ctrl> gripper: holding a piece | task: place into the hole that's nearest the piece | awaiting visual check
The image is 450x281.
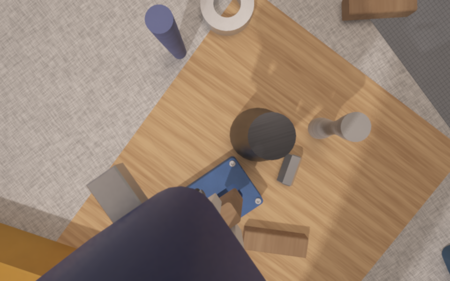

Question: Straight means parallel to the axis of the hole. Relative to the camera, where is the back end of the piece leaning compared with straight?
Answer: Toward the camera
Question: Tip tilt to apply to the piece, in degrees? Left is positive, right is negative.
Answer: +5°
